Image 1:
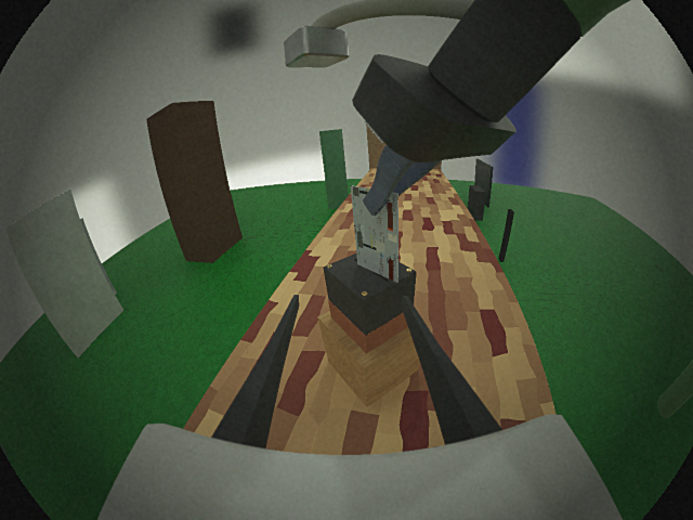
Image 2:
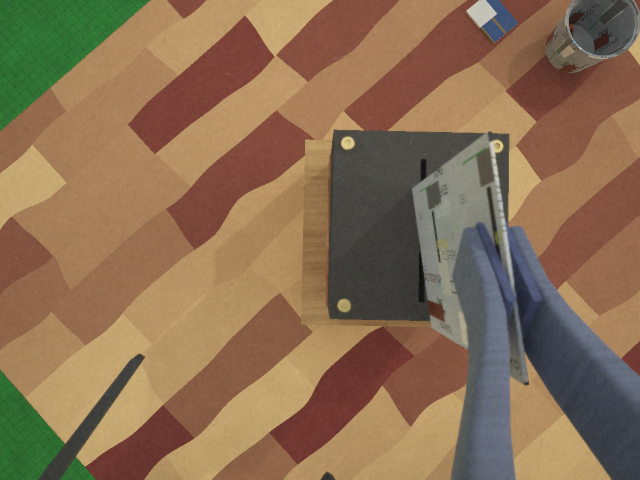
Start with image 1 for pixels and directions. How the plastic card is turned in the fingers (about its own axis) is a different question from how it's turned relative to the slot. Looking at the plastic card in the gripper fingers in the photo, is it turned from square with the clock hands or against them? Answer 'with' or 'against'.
against
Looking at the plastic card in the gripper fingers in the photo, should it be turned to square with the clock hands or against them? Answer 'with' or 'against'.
with
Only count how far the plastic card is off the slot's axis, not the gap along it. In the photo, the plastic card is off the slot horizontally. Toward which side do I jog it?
The left side
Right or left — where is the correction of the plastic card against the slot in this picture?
Left
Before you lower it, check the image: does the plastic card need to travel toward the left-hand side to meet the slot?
Yes
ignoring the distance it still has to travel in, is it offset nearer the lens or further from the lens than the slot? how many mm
nearer the lens, 8.2 mm
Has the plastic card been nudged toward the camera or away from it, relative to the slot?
Toward it
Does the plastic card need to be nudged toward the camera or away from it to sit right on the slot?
Away from it
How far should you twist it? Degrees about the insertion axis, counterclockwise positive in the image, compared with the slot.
-9
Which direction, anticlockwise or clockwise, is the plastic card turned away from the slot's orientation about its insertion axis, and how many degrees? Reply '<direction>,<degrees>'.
anticlockwise,9
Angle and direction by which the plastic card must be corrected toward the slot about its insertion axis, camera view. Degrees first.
9° clockwise
